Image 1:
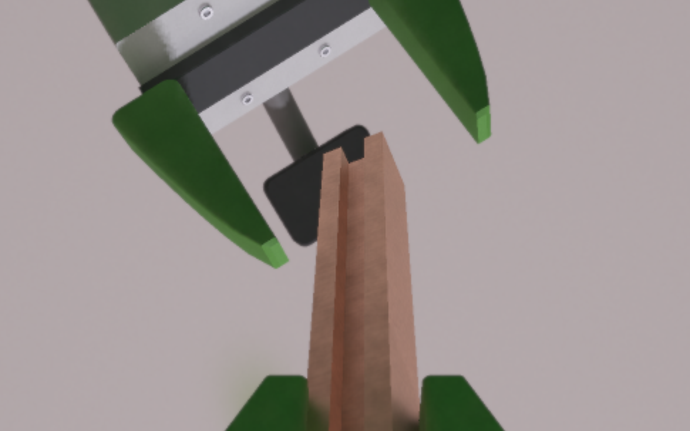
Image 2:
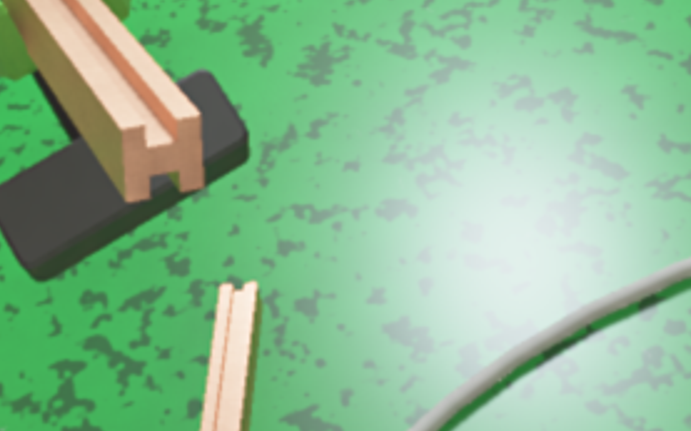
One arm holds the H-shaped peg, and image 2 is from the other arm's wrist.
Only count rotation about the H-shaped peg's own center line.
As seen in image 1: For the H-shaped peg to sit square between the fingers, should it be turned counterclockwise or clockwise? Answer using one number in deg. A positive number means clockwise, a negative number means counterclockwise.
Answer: 22
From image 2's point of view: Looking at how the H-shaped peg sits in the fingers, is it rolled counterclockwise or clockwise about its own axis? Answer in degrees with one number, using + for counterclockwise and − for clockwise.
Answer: -22
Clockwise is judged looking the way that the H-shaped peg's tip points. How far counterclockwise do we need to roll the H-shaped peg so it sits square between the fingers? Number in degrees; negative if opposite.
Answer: -22
